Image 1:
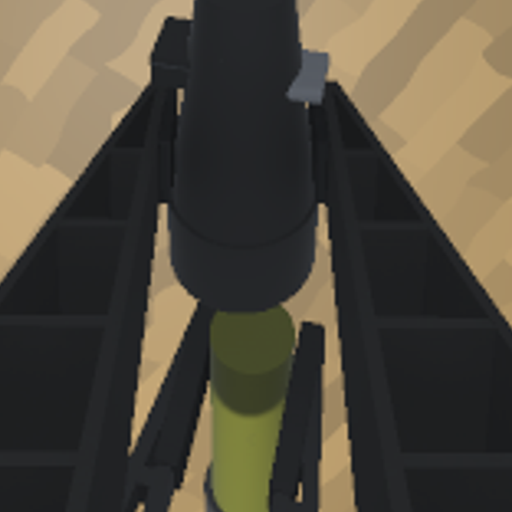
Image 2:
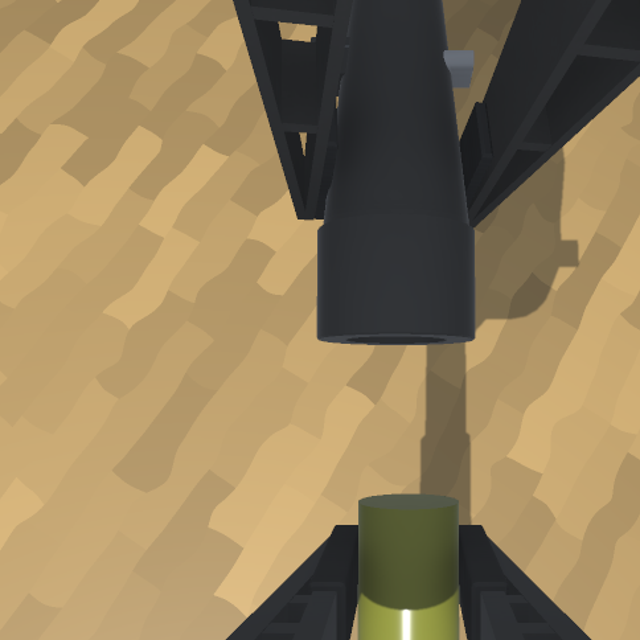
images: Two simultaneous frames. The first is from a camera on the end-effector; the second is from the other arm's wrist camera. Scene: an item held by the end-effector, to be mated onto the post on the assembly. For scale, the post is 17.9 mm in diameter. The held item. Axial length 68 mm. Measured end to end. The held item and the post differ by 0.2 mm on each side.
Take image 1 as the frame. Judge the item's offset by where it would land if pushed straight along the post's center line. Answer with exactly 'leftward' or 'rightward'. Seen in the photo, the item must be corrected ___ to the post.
rightward
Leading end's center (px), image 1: [242, 248]
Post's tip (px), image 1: [252, 332]
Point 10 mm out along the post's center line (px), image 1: [253, 304]
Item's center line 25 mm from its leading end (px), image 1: [243, 162]
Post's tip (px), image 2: [408, 501]
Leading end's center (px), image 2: [396, 340]
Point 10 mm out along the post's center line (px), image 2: [408, 444]
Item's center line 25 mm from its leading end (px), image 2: [396, 202]
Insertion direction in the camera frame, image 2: [0.00, 1.00, -0.05]
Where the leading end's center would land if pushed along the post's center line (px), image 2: [396, 501]
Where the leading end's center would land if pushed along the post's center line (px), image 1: [241, 333]
